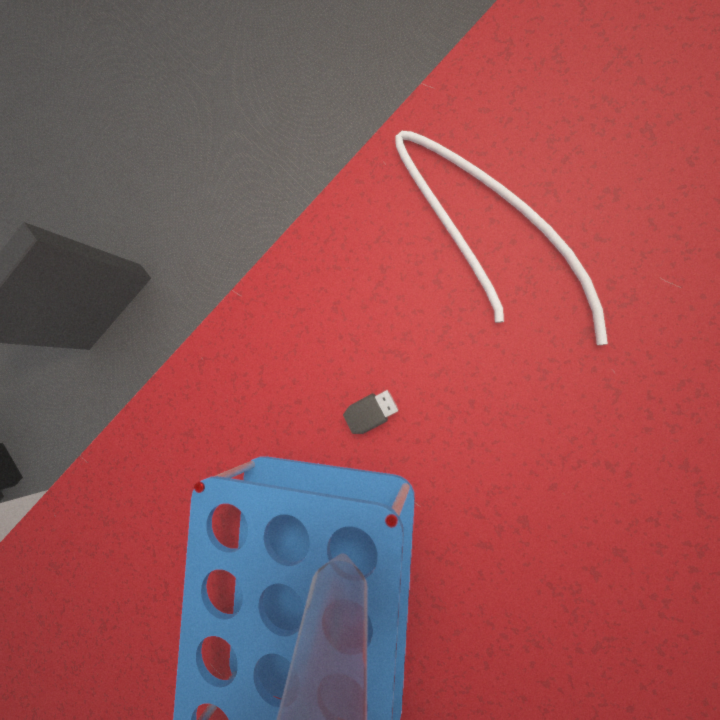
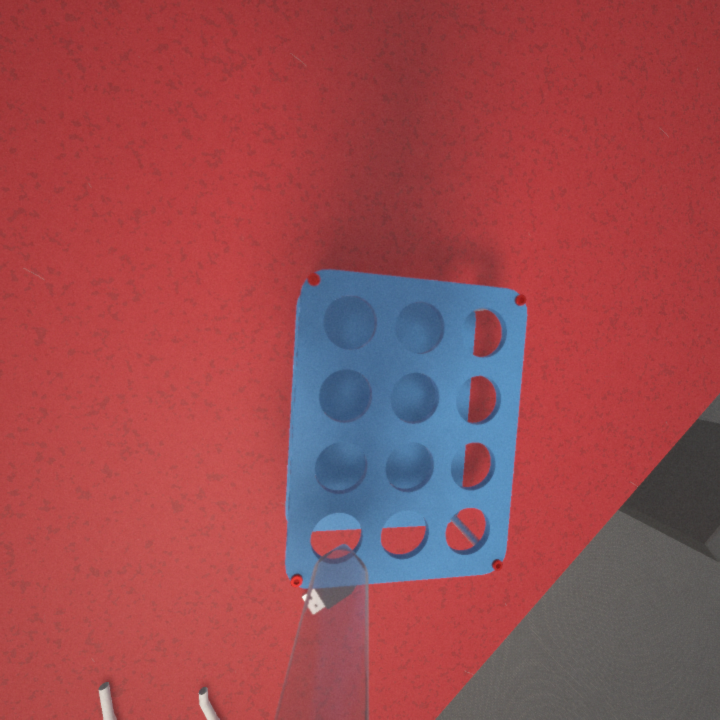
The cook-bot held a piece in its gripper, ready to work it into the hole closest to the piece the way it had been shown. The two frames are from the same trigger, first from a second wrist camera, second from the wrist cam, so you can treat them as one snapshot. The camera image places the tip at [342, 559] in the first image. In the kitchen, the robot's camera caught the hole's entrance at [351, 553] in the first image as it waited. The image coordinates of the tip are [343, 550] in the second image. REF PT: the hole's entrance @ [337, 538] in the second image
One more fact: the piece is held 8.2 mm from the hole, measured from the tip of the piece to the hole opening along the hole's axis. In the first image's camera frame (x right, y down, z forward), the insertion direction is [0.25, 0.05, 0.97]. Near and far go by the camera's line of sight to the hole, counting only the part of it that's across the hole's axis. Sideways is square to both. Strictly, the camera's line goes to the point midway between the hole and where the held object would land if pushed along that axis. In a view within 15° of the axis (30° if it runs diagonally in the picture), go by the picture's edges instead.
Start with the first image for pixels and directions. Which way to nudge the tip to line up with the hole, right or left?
Right
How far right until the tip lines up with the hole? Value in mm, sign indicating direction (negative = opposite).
2.1
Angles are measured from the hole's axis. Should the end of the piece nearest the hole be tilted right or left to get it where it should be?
right
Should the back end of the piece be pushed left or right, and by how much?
Left, 13.1°
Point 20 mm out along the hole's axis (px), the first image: [338, 576]
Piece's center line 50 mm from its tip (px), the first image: [330, 652]
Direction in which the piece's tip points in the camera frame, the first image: [0.02, -0.01, 1.00]
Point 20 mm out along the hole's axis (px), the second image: [343, 565]
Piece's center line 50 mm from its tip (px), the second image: [332, 639]
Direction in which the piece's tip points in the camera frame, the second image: [0.02, -0.01, 1.00]
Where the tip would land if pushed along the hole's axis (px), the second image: [340, 539]
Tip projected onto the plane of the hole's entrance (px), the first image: [347, 551]
